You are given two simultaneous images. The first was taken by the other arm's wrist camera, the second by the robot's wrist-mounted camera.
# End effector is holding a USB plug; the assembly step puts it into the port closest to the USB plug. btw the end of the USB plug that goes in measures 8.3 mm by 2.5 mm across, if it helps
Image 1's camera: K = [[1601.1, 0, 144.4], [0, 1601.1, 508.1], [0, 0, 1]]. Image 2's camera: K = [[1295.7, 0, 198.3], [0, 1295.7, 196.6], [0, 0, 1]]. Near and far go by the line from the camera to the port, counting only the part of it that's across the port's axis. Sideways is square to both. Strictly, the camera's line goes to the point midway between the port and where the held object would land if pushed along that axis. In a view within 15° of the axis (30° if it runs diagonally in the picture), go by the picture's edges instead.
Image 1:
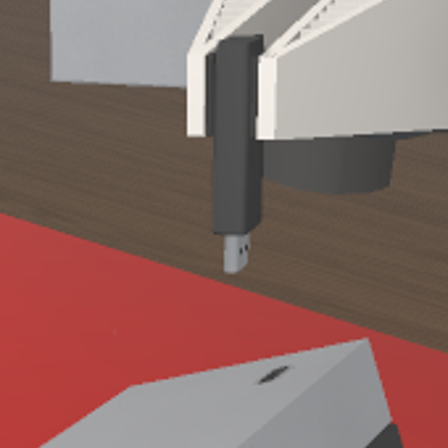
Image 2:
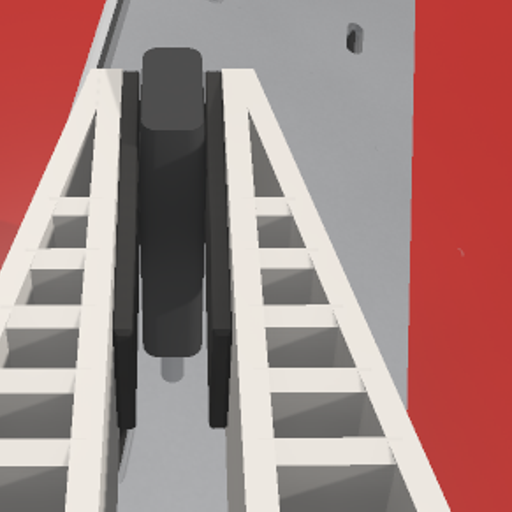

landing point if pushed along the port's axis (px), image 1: (269, 375)
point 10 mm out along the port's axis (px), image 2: (136, 401)
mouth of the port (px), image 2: (111, 446)
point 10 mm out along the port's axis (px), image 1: (257, 321)
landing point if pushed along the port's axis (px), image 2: (117, 447)
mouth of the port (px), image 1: (273, 374)

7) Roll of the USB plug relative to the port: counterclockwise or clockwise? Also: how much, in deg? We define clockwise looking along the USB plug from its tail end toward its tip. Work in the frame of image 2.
counterclockwise, 9°

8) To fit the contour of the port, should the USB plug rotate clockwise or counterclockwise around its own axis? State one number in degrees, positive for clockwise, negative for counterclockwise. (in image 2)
9
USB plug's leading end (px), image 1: (236, 267)
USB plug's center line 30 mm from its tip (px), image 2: (172, 157)
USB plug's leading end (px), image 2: (172, 353)
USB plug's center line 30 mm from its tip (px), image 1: (239, 92)
